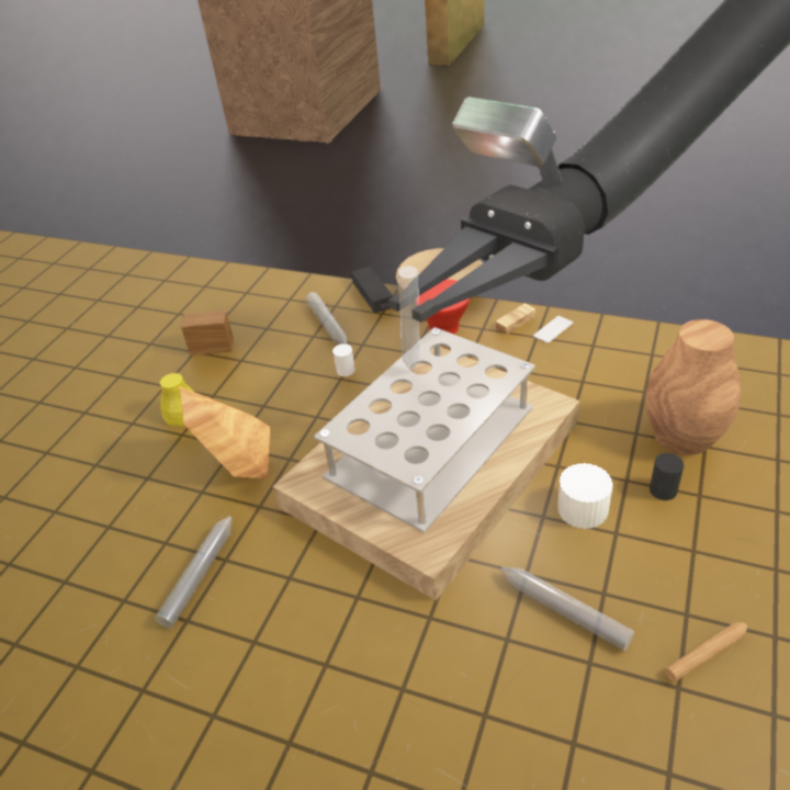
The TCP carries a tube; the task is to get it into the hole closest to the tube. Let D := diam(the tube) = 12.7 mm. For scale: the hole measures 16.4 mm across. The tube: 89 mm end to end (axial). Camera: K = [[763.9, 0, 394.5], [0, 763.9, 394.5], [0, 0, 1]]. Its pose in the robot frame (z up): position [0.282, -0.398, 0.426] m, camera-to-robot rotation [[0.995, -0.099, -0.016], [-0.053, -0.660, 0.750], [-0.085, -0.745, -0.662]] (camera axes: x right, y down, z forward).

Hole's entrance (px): (421, 367)
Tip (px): (411, 369)
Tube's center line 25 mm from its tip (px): (410, 344)
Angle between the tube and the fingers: 93°
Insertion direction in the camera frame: [0.08, 0.74, 0.66]
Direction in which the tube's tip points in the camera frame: [0.04, 0.69, 0.73]
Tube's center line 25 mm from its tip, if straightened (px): (408, 342)
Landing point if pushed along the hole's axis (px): (411, 372)

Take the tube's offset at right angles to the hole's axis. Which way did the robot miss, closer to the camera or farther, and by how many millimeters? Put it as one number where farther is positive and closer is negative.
-4.6 mm

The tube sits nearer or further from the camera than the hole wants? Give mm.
Nearer, 4.6 mm.

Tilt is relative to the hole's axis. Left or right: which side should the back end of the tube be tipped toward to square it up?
Left

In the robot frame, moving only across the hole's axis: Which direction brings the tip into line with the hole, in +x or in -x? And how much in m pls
0.0074 m +x

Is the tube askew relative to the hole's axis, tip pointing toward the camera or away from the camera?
Away

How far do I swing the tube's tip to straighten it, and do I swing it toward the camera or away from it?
5°, toward the camera

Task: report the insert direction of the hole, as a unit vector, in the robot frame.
[0.00, 0.00, -1.00]

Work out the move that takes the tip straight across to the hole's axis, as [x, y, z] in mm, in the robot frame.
[7.4, 4.5, 0.0]

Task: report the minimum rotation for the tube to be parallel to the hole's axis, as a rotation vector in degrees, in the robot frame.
[-5, -2, 0]
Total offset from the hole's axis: 0.0086 m
